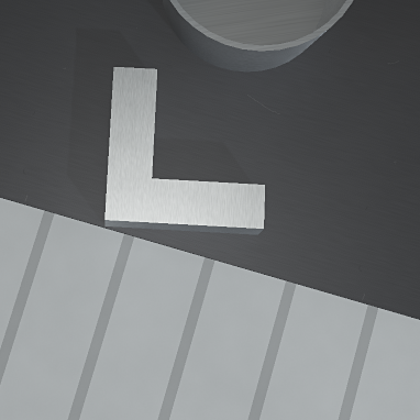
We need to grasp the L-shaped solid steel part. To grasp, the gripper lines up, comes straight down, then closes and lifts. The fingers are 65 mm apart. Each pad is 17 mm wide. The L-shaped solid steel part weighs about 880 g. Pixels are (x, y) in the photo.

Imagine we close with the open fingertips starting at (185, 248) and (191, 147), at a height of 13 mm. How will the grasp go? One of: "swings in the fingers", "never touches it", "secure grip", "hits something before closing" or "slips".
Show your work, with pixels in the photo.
Way in: clear.
The fingers overlap it by 11 mm from their tips.
Width at the pads: 28 mm
Once gripped, the pads press on it head-on.
Weight: about 880 g
Center of mass: (161, 172), 28 mm horizontally from the middle of where it's gripped
The pads can hold that.
Answer: secure grip
